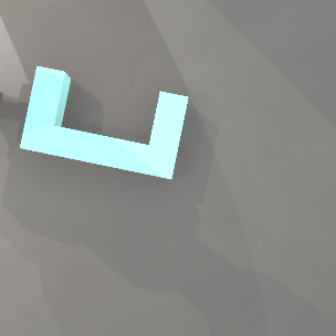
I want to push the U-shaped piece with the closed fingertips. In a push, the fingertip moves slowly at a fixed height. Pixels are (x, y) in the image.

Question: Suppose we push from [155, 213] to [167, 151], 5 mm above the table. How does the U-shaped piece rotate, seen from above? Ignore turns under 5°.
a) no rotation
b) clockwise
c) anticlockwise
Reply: c
